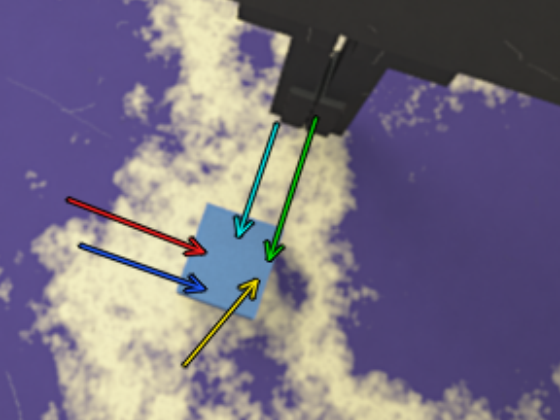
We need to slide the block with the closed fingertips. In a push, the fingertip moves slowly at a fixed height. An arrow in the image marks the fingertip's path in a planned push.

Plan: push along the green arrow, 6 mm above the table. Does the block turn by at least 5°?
Yes

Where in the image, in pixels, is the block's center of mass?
[229, 262]

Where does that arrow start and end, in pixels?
From [316, 118] to [269, 259]
